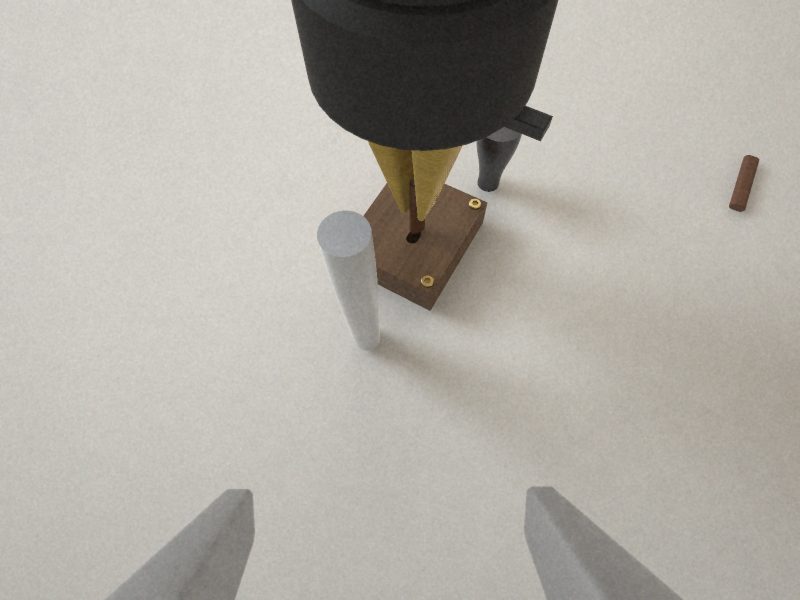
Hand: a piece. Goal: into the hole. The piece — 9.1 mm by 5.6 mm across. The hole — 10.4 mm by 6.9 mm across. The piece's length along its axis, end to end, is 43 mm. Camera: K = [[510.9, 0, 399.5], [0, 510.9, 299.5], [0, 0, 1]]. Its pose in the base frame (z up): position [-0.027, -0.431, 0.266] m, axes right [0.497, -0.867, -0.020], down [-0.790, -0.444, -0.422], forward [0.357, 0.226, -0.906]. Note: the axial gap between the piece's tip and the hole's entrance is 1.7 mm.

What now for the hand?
Turn the piece 27° counterclockwise, as seen from its back end. Move the piece 1.8 mm left and 3.9 mm to the near side. Then slide it straight in.
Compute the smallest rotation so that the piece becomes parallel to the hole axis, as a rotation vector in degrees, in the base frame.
[0, 0, 0]
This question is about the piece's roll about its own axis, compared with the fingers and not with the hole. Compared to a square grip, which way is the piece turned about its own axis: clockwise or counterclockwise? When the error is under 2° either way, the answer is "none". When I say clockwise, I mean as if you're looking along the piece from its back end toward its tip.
Clockwise
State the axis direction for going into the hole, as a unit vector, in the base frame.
[0.00, 0.00, -1.00]
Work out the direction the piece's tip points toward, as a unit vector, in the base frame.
[0.00, 0.00, -1.00]
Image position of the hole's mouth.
[413, 236]
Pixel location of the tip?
[417, 228]
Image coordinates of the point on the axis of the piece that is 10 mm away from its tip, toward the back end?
[417, 218]
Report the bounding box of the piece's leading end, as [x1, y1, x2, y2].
[410, 223, 423, 233]
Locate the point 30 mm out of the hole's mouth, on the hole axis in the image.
[414, 204]
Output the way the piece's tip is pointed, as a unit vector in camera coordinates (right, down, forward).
[0.02, 0.42, 0.91]
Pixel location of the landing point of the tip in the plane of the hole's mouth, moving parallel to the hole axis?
[417, 230]
